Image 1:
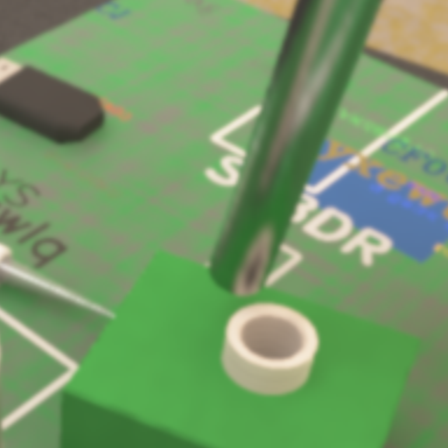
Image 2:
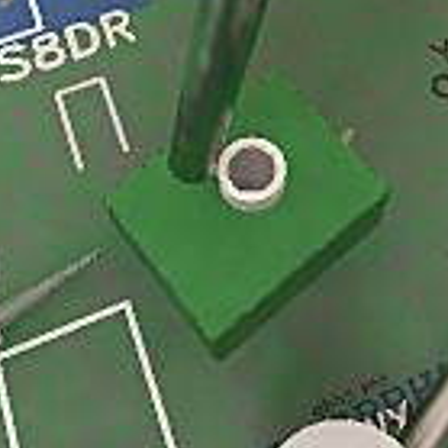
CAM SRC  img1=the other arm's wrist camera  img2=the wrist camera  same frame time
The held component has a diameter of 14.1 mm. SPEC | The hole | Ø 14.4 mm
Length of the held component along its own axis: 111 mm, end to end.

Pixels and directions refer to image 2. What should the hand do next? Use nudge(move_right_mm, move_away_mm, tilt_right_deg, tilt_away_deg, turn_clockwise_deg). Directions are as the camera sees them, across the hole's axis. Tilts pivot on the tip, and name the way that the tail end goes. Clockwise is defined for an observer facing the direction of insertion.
nudge(17.0, -2.9, -10, 2, 0)
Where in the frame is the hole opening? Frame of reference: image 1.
(272, 335)
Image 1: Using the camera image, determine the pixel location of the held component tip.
(238, 271)
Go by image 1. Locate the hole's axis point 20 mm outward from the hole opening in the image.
(288, 268)
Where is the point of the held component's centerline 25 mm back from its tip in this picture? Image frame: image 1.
(265, 198)
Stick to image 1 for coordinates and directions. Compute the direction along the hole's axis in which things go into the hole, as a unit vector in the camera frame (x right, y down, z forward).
[-0.03, 0.69, 0.72]
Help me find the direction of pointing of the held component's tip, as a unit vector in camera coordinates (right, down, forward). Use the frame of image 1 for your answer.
[-0.09, 0.56, 0.82]
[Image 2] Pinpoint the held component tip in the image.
(192, 161)
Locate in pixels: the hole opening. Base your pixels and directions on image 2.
(251, 168)
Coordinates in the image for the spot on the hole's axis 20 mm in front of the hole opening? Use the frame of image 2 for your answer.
(250, 139)
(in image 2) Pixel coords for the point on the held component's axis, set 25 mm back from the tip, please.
(201, 124)
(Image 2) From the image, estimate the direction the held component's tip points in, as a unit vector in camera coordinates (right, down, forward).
[-0.20, 0.53, 0.83]
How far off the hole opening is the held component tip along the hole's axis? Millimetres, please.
4.9 mm
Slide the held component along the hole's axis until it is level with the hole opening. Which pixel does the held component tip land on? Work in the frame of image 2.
(193, 167)
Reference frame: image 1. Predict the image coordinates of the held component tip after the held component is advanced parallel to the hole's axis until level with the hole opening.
(235, 286)
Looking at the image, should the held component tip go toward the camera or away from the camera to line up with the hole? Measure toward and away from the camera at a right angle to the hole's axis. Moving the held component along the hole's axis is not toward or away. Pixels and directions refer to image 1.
Toward
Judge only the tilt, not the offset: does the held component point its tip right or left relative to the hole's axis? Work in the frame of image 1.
Left
